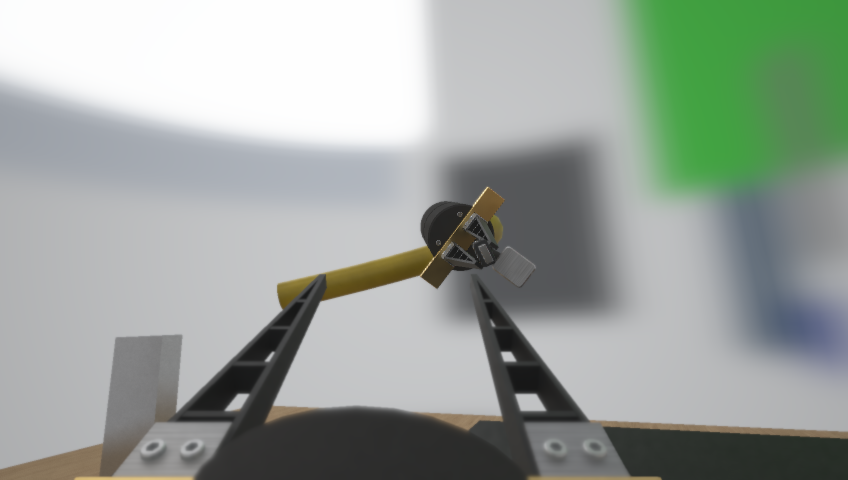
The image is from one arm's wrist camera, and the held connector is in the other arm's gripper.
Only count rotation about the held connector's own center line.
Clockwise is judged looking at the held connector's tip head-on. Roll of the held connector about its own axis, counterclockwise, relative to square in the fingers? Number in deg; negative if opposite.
-28
